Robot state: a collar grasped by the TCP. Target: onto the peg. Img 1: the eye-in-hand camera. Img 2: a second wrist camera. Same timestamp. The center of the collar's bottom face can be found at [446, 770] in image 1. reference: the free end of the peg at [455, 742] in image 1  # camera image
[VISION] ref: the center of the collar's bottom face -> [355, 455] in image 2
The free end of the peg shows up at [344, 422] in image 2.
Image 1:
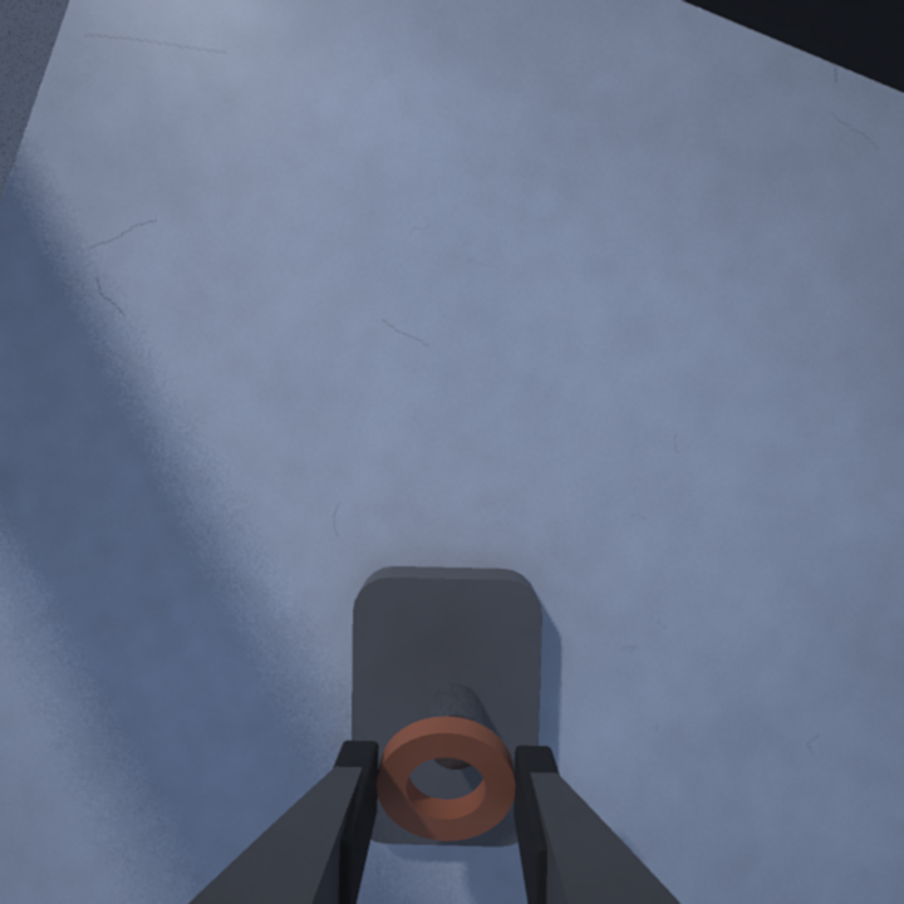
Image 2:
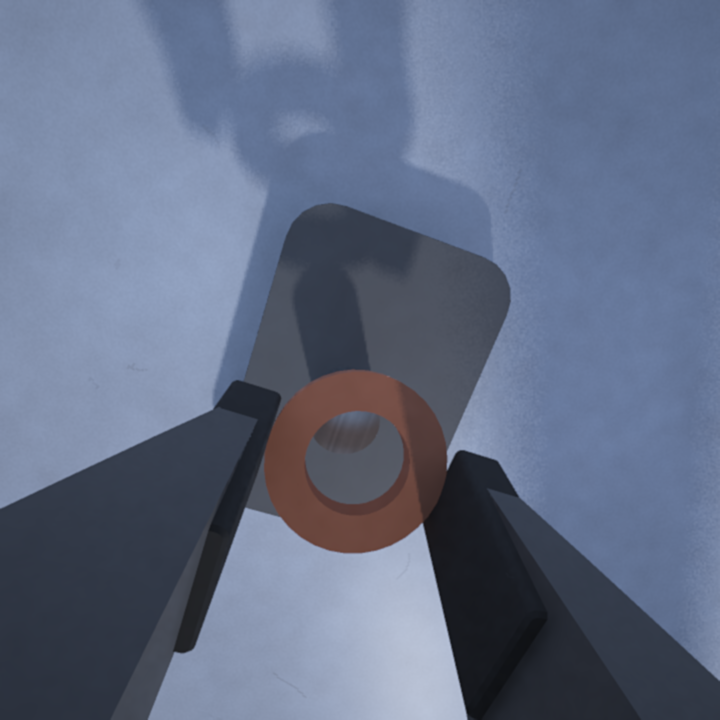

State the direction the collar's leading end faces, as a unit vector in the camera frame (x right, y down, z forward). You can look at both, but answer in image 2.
[-0.11, -0.05, 0.99]
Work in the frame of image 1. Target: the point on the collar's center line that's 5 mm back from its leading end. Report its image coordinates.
[446, 787]
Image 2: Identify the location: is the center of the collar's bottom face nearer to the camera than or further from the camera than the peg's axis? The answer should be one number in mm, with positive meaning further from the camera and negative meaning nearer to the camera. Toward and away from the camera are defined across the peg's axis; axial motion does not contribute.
+1
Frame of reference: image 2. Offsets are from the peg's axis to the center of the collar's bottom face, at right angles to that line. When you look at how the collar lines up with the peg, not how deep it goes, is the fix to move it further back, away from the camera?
No
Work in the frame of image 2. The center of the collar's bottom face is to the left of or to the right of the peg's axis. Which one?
Right
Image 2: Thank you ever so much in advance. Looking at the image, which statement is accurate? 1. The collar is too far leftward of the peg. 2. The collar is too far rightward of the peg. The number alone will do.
2
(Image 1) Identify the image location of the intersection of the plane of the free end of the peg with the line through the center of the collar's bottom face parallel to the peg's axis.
[447, 739]
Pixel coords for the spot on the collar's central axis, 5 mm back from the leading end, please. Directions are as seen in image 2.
[357, 463]
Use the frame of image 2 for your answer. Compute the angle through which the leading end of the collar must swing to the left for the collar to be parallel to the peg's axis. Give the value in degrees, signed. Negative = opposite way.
-4
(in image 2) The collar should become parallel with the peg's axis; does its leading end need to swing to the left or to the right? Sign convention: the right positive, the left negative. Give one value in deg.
+4
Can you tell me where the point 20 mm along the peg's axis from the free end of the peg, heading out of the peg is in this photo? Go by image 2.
[345, 468]
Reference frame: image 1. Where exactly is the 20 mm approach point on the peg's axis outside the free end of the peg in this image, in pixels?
[455, 792]
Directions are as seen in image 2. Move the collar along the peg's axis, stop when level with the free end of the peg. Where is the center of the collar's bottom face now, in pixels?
[353, 427]
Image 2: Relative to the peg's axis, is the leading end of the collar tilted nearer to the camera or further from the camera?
Further
